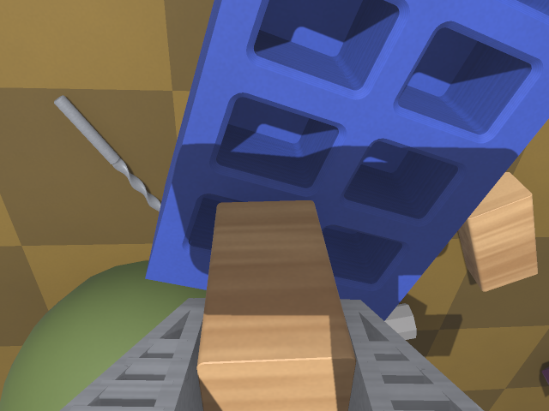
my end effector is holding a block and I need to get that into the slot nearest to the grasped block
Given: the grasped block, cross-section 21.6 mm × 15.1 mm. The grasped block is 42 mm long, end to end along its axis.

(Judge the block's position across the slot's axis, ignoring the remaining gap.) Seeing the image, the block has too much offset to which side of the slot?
The right

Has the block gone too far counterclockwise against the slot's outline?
Yes

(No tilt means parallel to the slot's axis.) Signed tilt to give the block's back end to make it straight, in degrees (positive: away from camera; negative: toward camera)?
+5°

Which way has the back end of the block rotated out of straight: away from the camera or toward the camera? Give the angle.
Toward the camera, 5°

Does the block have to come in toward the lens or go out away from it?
out

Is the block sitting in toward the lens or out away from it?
in

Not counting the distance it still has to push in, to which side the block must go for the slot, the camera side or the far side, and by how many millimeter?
To the far side, 2.7 mm.

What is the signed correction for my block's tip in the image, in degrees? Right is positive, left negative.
-2°

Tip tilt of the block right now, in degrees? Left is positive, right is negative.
-2°
